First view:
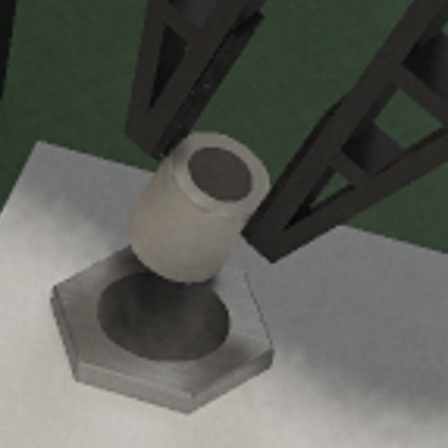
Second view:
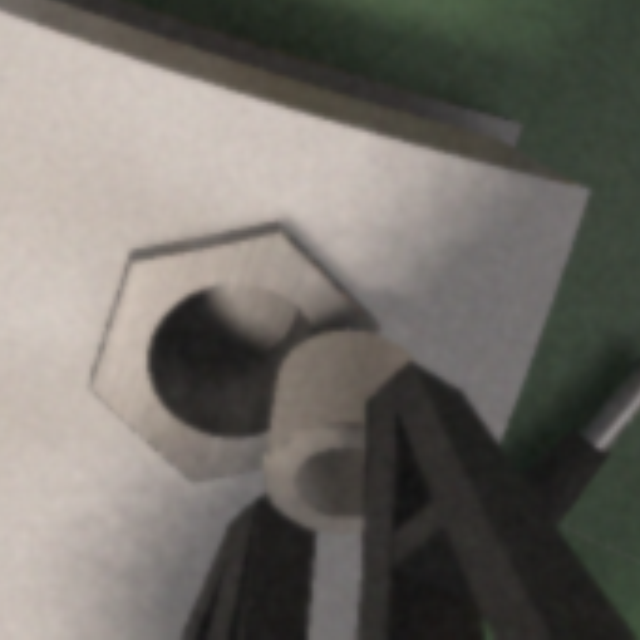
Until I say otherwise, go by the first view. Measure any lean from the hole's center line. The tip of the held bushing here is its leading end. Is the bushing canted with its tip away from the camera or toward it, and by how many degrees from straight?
Tip away from the camera, 8°
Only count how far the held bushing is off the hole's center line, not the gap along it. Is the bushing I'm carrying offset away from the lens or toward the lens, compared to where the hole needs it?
It's offset away from the lens.
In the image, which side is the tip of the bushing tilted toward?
Left
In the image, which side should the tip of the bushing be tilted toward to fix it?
Right
